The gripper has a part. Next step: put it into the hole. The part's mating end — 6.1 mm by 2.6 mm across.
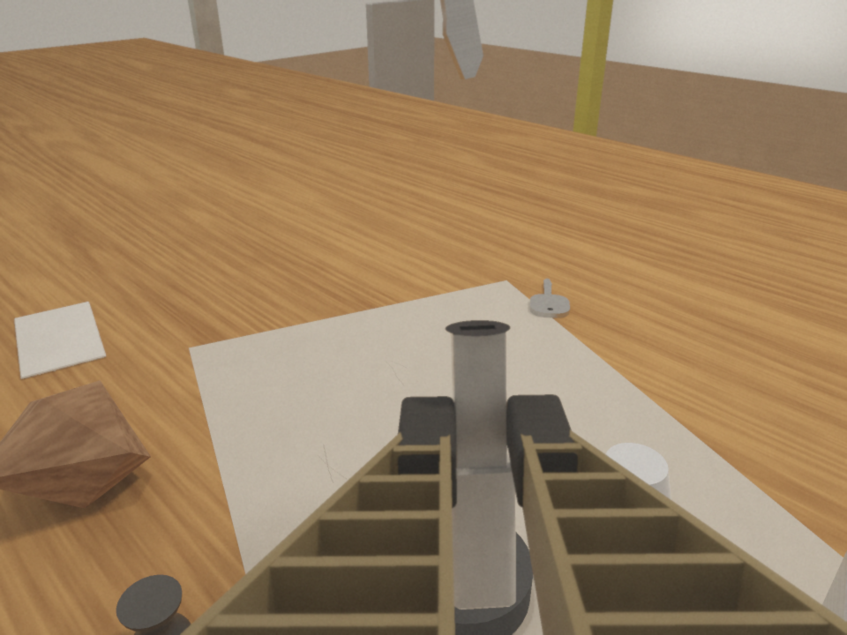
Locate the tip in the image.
[467, 78]
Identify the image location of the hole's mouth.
[477, 327]
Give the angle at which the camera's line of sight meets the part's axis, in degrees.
87
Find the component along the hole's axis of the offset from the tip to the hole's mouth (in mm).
44.1
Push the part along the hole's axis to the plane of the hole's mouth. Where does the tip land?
[472, 324]
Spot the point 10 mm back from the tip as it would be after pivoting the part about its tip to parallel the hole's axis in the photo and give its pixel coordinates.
[466, 16]
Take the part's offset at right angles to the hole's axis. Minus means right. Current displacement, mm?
0.9 mm
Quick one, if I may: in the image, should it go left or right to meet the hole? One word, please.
right
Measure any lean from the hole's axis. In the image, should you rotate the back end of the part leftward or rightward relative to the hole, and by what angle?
Rightward, 10°
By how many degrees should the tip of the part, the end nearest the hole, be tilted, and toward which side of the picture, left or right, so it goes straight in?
10° to the left
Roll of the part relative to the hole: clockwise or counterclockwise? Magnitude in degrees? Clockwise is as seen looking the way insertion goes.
10 deg counterclockwise
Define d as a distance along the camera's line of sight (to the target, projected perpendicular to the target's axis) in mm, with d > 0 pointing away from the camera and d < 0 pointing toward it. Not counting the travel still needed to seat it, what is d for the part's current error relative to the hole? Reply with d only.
2.7
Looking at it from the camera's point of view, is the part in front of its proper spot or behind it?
behind
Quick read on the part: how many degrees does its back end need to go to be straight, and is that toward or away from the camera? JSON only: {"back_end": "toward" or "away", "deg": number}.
{"back_end": "away", "deg": 9}
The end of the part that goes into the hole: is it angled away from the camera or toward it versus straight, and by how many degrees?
Away from the camera, 9°
